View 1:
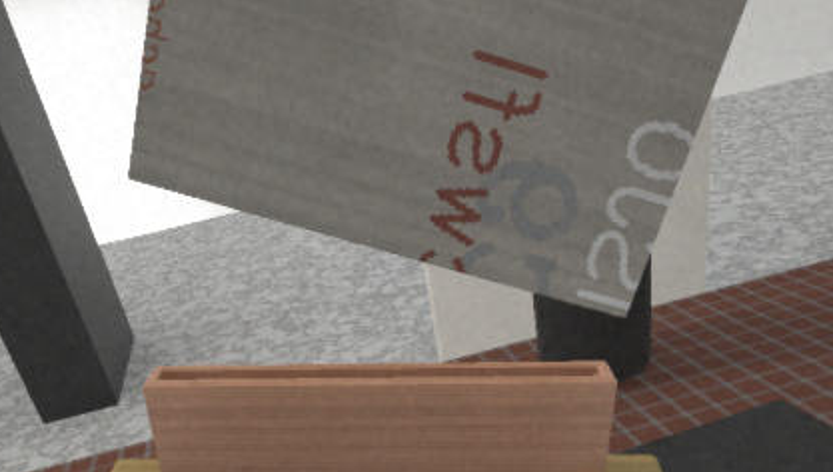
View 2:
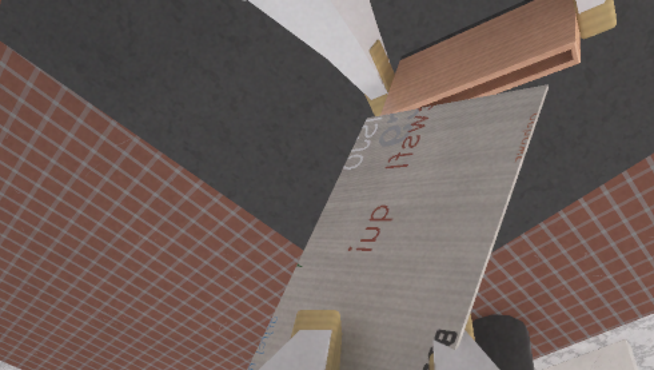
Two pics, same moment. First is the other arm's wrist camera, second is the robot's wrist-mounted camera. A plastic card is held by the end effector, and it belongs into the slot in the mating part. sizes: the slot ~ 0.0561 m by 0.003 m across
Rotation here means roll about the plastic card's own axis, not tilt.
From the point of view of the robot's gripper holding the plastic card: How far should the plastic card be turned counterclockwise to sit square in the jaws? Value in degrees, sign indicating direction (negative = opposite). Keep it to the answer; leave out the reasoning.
-31.0

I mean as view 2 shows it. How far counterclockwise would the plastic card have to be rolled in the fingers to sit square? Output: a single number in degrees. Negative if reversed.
-31.0

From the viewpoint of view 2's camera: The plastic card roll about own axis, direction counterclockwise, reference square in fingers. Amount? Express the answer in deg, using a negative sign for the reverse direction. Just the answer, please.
31.0
